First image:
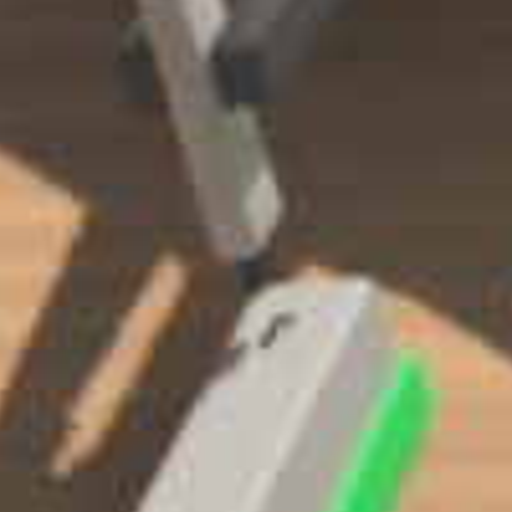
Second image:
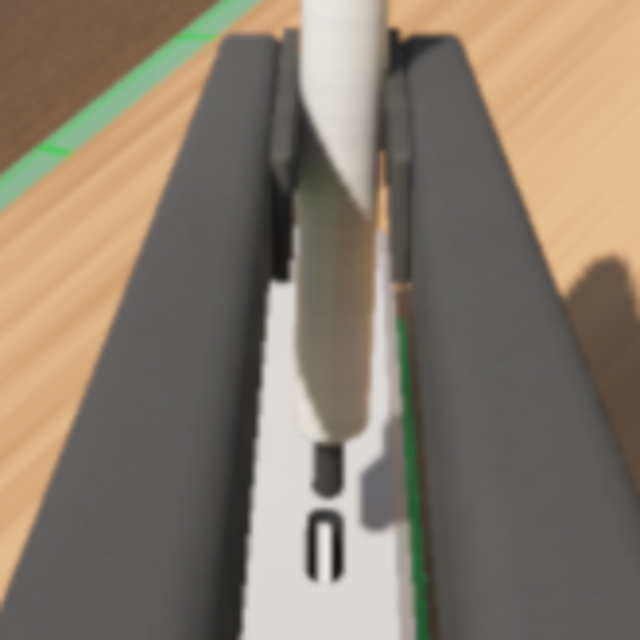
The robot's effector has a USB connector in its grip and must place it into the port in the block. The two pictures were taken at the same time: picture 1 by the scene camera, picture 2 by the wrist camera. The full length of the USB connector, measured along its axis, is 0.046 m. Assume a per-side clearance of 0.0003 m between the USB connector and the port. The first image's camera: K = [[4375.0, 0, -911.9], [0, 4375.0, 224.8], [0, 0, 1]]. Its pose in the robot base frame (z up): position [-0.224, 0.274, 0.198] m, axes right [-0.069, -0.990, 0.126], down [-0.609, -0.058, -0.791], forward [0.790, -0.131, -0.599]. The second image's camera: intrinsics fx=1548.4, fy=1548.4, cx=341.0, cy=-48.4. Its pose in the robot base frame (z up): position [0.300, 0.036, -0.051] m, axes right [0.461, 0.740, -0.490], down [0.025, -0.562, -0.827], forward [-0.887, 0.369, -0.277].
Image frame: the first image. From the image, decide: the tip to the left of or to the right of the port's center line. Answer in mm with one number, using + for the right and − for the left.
0.0
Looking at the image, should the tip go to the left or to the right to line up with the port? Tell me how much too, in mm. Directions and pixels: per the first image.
0.0 mm
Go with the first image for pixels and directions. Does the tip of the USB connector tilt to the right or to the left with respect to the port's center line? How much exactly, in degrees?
0°
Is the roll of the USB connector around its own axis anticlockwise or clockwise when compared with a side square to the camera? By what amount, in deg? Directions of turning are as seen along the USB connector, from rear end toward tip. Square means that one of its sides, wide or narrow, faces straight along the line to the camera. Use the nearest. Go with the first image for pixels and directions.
Hard to tell from this view: somewhere between 37° clockwise and 1° clockwise. A closer look or another angle would help.
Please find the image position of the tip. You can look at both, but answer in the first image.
(263, 281)
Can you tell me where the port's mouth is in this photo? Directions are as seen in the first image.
(277, 331)
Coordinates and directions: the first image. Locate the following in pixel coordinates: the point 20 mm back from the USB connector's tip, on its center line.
(221, 141)
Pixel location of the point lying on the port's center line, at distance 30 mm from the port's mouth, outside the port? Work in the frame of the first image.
(216, 122)
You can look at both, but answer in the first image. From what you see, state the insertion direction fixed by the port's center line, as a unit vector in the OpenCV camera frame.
[0.35, 0.87, 0.35]
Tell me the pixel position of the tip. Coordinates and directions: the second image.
(327, 467)
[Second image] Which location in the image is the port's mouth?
(324, 544)
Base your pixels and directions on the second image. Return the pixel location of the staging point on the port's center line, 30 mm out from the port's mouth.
(337, 203)
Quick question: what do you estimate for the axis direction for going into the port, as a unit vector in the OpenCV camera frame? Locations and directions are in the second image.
[-0.03, 0.95, 0.32]
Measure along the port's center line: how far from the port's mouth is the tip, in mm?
7.2 mm
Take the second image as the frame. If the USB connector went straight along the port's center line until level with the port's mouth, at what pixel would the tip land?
(324, 544)
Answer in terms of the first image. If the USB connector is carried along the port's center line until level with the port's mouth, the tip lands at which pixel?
(277, 331)
